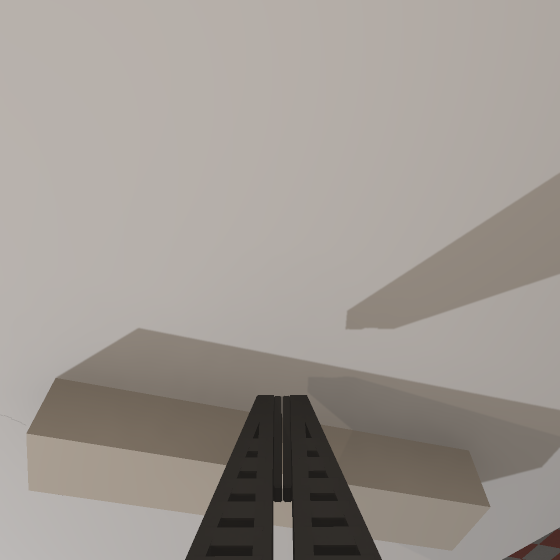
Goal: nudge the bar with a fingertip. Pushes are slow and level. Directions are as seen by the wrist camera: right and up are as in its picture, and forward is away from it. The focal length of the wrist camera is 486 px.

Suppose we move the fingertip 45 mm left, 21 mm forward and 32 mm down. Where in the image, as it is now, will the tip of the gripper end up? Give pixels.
(134, 489)

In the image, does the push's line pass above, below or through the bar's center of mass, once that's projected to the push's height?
Above it

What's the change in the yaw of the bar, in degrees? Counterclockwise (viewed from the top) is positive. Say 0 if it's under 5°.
21

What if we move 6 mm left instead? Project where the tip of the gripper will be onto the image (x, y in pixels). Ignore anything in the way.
(258, 403)

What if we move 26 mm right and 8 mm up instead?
(380, 371)
